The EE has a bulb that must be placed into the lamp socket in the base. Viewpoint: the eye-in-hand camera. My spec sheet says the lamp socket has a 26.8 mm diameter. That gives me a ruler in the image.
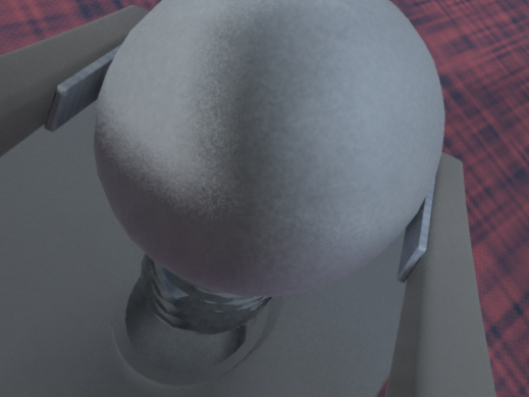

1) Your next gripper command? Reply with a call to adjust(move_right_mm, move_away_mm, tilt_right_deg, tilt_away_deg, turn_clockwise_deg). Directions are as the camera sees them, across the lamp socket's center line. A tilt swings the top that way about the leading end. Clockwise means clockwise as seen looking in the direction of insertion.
adjust(-0.1, -0.2, 0, 0, 0)
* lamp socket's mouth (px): (196, 304)
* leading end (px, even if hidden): (213, 268)
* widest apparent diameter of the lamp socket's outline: 141 px
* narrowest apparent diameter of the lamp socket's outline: 120 px
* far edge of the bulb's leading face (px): (238, 215)
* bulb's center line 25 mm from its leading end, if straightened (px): (239, 212)
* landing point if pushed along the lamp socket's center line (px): (197, 303)
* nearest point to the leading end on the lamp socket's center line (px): (212, 269)
